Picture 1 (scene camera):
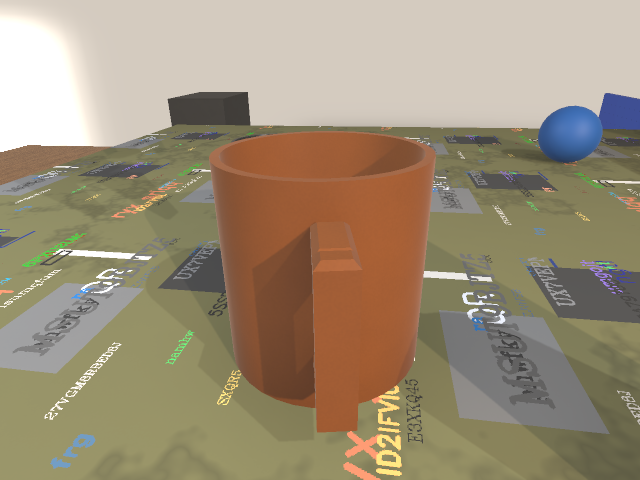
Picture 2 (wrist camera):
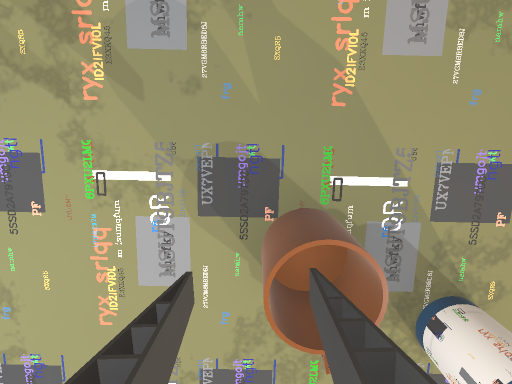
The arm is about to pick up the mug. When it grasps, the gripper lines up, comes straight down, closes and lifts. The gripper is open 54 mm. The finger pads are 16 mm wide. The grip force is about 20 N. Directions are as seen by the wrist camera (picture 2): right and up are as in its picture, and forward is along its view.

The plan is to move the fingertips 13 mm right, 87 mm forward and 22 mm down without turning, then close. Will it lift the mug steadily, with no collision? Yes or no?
Yes

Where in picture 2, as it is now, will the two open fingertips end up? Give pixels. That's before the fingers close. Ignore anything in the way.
(234, 281) and (306, 279)

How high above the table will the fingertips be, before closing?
65 mm
